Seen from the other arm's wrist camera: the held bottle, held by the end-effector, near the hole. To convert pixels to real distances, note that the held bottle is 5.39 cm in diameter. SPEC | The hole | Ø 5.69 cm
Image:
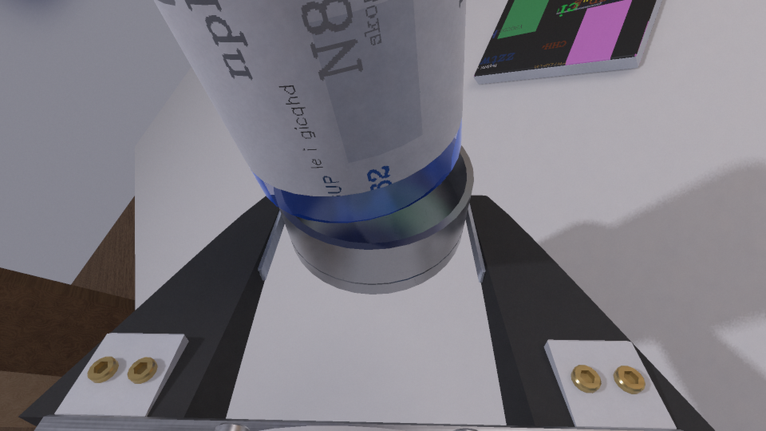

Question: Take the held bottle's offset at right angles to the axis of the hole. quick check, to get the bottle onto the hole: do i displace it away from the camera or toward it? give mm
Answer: away from the camera, 6.6 mm

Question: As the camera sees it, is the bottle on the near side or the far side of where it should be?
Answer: the near side

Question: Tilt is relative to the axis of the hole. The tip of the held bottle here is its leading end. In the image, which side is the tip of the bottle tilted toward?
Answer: Right

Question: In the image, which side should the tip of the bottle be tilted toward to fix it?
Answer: Left

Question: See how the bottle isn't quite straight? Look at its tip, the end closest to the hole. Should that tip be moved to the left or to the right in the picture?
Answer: Left

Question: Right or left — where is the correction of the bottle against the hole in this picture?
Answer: Right
